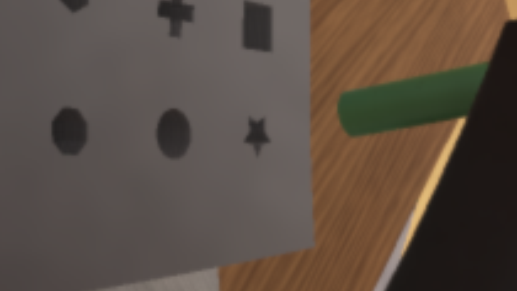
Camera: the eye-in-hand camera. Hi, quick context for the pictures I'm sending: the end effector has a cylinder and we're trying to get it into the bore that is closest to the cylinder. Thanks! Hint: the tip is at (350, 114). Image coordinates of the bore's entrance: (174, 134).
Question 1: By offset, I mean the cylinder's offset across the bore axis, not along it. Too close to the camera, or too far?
Too far.

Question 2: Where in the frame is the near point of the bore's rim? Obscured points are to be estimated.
(156, 133)

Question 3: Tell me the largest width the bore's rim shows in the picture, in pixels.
51

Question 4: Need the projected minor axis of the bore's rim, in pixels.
34

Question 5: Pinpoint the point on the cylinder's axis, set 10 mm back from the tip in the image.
(420, 100)

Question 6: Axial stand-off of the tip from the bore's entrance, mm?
28 mm

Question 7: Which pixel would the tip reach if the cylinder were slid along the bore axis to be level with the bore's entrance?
(189, 113)

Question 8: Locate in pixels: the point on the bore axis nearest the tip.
(336, 137)

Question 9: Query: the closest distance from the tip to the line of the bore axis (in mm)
4
